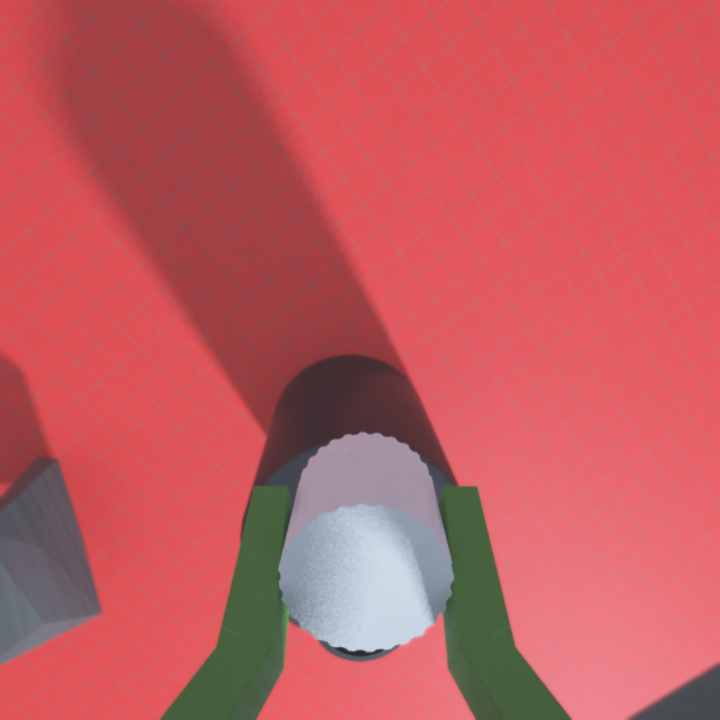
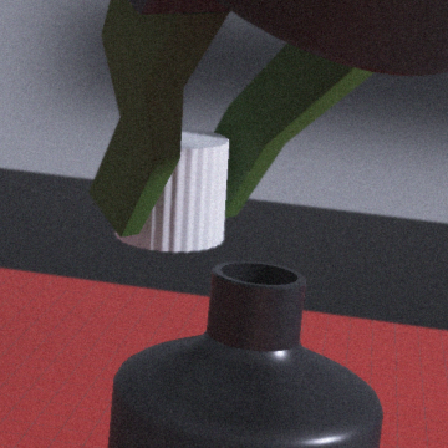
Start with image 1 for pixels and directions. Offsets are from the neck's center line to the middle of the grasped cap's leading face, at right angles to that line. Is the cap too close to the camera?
Yes.

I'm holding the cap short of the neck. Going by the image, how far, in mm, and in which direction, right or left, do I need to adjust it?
3 mm, left

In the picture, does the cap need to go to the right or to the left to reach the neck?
It needs to go to the left.

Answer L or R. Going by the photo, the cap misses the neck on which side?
R

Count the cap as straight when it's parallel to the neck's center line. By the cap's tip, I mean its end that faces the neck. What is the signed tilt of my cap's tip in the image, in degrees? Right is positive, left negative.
3°

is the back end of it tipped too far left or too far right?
left
